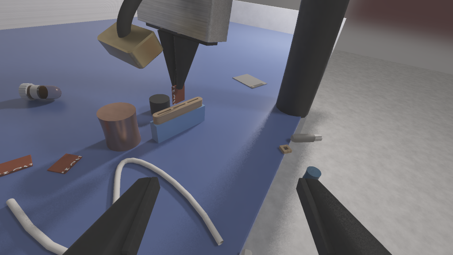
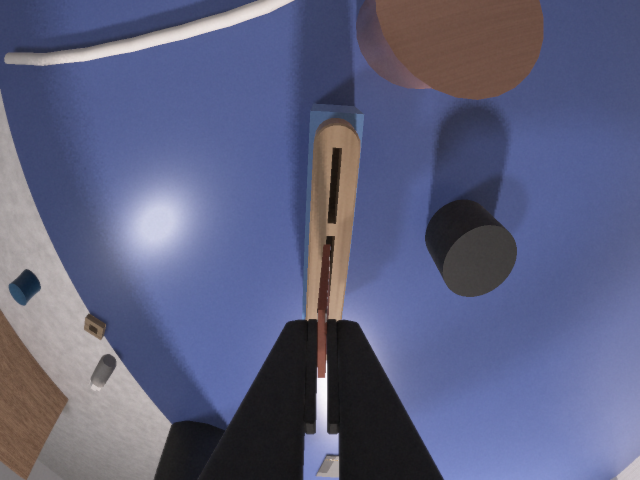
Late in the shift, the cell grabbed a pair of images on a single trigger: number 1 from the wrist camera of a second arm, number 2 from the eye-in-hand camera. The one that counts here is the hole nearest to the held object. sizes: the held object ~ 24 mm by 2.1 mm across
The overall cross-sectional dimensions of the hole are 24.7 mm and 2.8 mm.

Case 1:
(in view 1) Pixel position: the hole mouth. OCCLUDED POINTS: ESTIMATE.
(179, 105)
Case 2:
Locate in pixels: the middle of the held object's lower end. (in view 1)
(178, 102)
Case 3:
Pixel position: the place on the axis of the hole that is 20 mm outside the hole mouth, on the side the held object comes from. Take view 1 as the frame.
(178, 95)
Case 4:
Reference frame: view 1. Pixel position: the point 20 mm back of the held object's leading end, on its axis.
(178, 91)
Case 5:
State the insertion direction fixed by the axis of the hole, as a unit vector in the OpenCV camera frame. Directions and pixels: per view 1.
[-0.10, 0.80, 0.59]
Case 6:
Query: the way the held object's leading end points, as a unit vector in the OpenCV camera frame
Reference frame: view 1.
[-0.12, 0.77, 0.63]
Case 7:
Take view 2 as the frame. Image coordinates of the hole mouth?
(328, 267)
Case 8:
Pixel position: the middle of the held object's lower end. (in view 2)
(326, 277)
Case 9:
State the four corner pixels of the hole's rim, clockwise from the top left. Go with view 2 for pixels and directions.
(326, 235), (335, 236), (329, 296), (322, 295)
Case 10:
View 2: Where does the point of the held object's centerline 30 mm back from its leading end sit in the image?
(322, 341)
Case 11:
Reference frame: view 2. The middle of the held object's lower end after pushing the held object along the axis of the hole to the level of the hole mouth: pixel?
(326, 264)
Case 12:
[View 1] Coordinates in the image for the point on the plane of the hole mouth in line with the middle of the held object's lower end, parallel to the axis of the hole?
(179, 106)
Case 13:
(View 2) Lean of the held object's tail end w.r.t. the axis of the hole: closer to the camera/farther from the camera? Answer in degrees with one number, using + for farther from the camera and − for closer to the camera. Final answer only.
-1.8
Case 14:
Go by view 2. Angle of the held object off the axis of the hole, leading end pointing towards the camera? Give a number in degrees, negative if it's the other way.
-1.8
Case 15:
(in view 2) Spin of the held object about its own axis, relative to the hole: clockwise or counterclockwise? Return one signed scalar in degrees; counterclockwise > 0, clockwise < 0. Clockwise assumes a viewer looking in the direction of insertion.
3.1
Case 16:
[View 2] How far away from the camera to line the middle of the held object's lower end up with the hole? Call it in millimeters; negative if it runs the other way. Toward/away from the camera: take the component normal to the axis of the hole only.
1.4
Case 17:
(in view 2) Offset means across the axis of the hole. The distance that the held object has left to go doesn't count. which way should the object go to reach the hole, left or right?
right
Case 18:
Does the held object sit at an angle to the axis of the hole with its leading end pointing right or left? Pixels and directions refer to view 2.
Right
